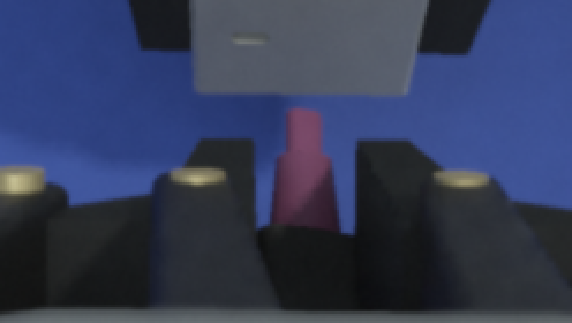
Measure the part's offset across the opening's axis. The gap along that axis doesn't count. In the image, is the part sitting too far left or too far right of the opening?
Right
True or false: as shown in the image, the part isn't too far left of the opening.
True
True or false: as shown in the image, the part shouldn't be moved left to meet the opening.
False
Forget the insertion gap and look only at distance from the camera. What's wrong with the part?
Too far from the camera.
